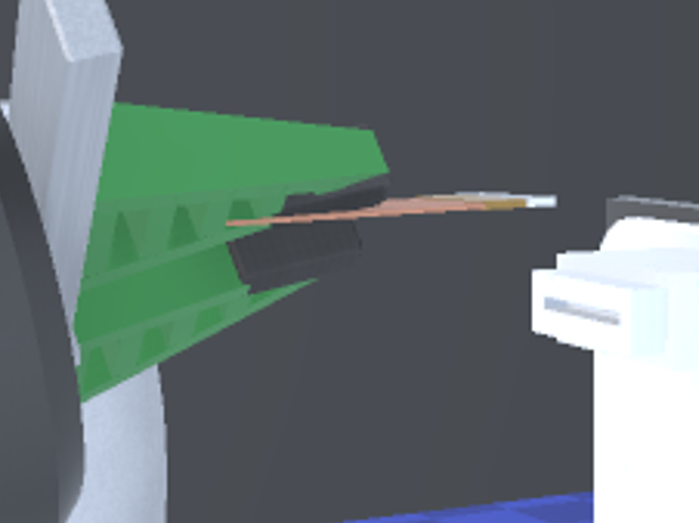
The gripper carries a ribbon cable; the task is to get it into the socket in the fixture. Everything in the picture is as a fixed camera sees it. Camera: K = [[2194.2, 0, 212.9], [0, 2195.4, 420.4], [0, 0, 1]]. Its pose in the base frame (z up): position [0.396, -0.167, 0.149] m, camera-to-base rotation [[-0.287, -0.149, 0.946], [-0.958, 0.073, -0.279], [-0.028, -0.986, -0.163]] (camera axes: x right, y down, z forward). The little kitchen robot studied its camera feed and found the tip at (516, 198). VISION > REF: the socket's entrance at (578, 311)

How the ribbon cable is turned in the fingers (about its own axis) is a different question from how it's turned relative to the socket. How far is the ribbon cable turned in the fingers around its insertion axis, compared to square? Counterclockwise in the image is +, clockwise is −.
-31°
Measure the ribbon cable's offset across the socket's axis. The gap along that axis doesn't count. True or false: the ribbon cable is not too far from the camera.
False
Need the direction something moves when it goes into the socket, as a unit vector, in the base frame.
[0.00, -1.00, 0.00]
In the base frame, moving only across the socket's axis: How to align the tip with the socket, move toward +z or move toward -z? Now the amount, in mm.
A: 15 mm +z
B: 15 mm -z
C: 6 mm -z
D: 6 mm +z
B
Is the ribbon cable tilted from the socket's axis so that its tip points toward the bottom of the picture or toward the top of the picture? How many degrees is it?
1° up
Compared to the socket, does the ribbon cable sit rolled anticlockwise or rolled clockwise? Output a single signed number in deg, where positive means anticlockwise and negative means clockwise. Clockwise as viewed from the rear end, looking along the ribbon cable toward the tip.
1
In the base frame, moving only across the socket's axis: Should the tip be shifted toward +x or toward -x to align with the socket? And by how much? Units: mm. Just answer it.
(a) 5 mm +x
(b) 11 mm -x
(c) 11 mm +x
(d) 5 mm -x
d
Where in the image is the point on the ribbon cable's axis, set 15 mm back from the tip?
(415, 205)
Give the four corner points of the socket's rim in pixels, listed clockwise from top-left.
(541, 297), (618, 314), (618, 326), (541, 308)
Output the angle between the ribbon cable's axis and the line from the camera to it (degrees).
65
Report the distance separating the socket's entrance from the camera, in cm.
30.5 cm
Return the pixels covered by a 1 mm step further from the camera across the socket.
3.2
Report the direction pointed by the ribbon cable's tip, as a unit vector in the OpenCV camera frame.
[0.95, -0.09, 0.29]
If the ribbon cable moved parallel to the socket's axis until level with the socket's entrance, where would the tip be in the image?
(562, 196)
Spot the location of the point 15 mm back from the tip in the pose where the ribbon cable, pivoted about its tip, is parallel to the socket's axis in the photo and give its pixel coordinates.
(414, 203)
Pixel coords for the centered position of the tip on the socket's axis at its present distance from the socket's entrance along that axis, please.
(533, 314)
